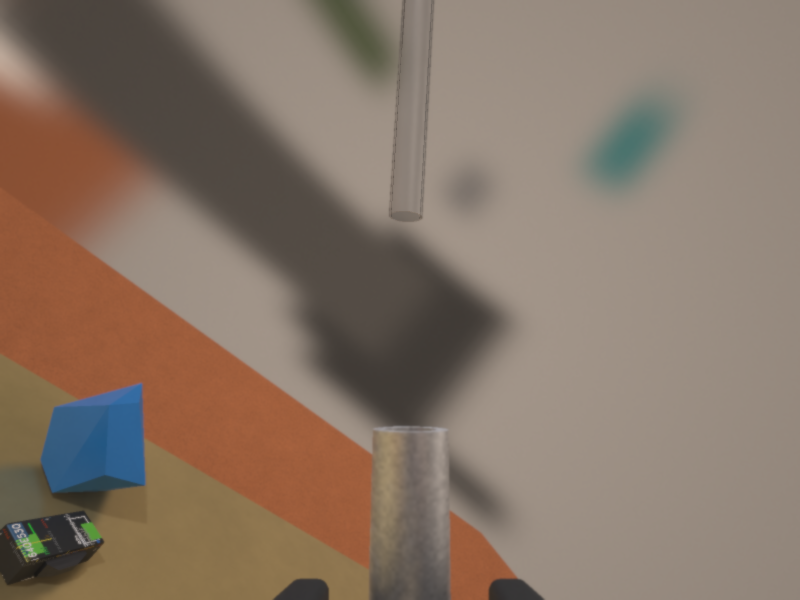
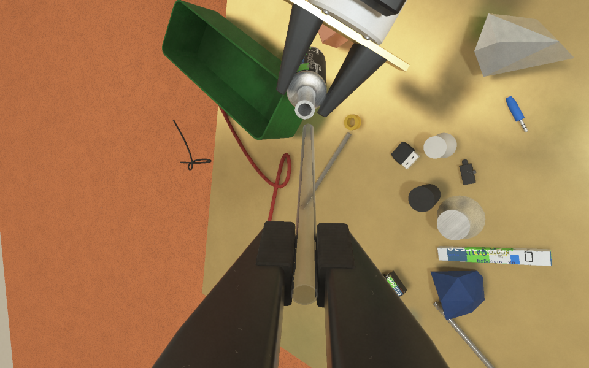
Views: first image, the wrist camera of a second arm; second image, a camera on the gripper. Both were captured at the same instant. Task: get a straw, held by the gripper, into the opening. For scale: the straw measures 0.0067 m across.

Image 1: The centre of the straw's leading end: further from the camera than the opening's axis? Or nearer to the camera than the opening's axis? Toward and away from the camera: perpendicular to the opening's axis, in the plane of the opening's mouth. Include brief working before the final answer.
Image 1: tip at [405, 216], opening at [410, 429]
Image 2: tip at [308, 129], opening at [304, 109]
Let g be the gap along the axis, d the offset away from image 1's camera, and s the offset to the right in image 1
s ≈ -1.4 mm
In image 1 it looks 40.2 mm out along the axis: 1.0 g + 0.07 d = 40.2
In image 2 it looks 11.1 mm out along the axis: 0.37 g + 0.85 d - 0.37 s = 11.1
Solving: g = 40.6 mm, d = -5.2 mm
Answer: nearer
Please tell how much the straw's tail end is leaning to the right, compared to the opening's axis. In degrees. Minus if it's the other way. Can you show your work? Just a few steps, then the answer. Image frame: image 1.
Tip at [405, 216]
30 mm back along its center line: [414, 74]
If it were straight, that would be at [407, 87]
The difference has a component of 6.8 px to the right
At about 4.77 px/mm, that's 6.8 / 4.77 = 1.4 mm
Its tail end leans asin(1.4 / 30) = 3° that way, so its tip points to the left
Answer: 3
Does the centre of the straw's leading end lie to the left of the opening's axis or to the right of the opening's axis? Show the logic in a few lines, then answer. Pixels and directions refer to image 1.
Tip at [405, 216], opening at [410, 429]
Gap along the axis ≈ 40.7 mm
Pushed straight in, it lands at [403, 431]
Its miss has a component of 7.5 px to the left
Scale that way ≈ 5.51 px/mm
Offset = 7.5 / 5.51 = 1.4 mm
Answer: left
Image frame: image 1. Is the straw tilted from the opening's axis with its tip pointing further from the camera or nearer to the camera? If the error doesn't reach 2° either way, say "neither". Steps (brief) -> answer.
If it were straight, the straw would be seen about 116° from end-on
It's seen about 109° from end-on
Its tail end leans 116 - 109 = 7° nearer to the camera, so its tip points further from the camera
Answer: further
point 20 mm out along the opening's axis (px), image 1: [411, 324]
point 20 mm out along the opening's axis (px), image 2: [303, 121]
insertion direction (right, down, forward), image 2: [0.06, -0.55, 0.83]
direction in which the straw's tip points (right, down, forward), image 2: [0.04, -0.43, 0.90]
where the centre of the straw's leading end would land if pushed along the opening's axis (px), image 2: [310, 104]
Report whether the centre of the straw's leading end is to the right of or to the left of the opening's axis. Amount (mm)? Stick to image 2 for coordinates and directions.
right, 3.4 mm
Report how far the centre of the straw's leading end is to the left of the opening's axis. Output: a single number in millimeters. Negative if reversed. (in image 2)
-3.4
